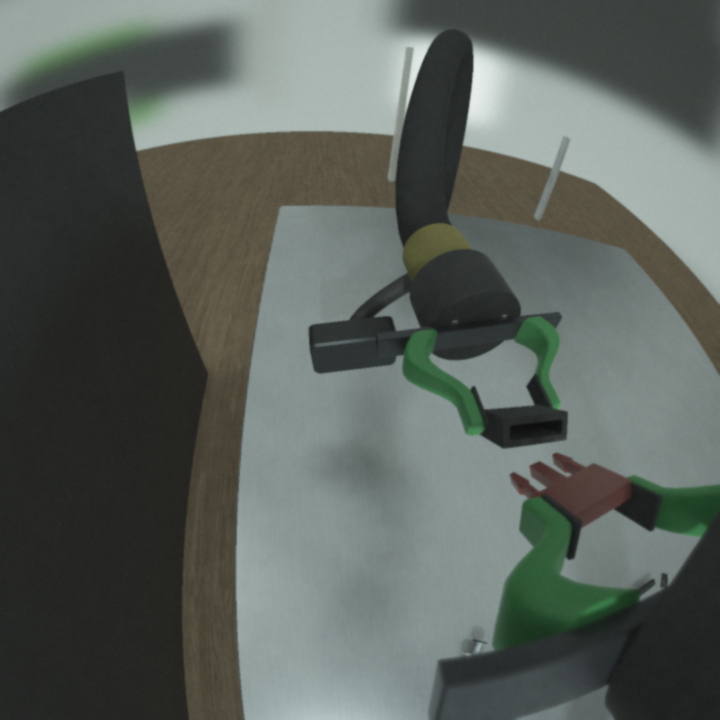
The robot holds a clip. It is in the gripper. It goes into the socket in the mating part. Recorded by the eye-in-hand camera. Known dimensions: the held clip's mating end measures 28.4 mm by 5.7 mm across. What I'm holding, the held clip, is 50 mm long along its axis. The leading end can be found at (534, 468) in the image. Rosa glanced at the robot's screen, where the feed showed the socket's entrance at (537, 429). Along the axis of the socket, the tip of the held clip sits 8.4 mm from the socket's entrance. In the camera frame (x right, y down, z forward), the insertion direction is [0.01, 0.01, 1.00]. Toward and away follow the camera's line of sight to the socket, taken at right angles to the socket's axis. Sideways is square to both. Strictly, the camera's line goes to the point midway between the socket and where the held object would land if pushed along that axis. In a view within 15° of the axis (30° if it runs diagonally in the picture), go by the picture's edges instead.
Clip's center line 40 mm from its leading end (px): (583, 500)
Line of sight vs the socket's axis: 33°
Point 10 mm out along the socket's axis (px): (548, 433)
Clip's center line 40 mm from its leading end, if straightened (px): (586, 498)
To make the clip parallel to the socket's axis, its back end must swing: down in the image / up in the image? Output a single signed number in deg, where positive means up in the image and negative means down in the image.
1
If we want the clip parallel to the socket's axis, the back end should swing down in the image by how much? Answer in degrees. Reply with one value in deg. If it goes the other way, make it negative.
-1
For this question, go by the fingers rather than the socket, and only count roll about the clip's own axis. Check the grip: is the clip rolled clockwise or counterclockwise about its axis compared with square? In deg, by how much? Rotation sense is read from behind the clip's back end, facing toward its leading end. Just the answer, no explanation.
Counterclockwise, 17°
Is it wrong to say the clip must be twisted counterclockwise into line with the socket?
Yes
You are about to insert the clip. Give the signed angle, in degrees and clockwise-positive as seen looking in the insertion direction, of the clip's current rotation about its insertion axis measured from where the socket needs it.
-17°
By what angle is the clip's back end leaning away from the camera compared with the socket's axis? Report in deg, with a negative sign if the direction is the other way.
-2
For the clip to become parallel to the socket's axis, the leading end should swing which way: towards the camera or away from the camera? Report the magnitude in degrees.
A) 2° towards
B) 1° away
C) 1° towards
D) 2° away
A
